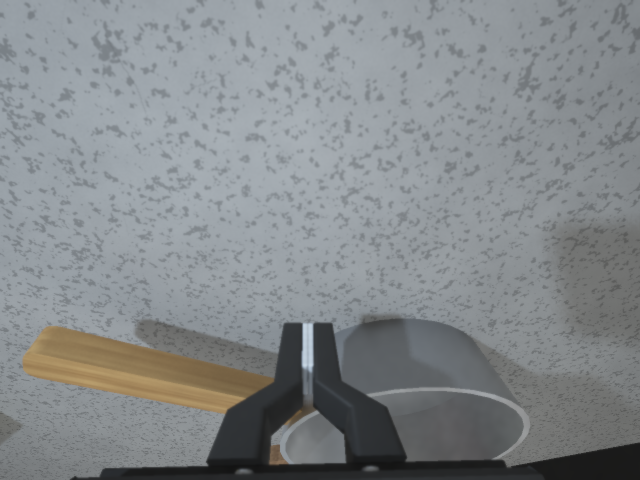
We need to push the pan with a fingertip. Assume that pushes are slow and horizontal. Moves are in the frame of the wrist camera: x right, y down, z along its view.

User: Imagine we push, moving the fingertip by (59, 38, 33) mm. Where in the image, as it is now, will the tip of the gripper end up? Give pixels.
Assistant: (420, 390)

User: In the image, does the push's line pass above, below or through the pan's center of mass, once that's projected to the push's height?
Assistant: Above it

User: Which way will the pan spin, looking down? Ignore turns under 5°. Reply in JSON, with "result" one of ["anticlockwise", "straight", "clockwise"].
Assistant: {"result": "clockwise"}

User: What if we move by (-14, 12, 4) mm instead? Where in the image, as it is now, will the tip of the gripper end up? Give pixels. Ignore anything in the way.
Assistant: (277, 363)

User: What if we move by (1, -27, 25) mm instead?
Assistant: (312, 270)

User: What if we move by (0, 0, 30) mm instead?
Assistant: (310, 322)

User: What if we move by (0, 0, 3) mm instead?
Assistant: (308, 336)

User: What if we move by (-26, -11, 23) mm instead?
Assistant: (257, 303)
